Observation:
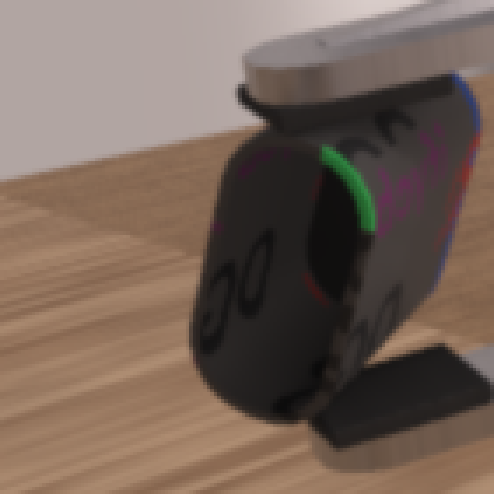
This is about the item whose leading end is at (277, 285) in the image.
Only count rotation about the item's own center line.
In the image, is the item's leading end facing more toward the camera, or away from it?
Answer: toward
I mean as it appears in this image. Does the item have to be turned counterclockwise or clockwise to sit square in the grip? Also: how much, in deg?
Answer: counterclockwise, 23 degrees
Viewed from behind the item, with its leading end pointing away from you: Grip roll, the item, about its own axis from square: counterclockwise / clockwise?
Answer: counterclockwise
